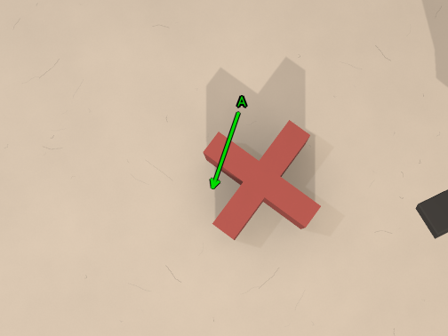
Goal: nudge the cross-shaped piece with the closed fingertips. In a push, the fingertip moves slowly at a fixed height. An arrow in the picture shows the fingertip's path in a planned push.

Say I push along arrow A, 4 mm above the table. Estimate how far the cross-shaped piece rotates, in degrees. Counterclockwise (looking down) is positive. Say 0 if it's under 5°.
47
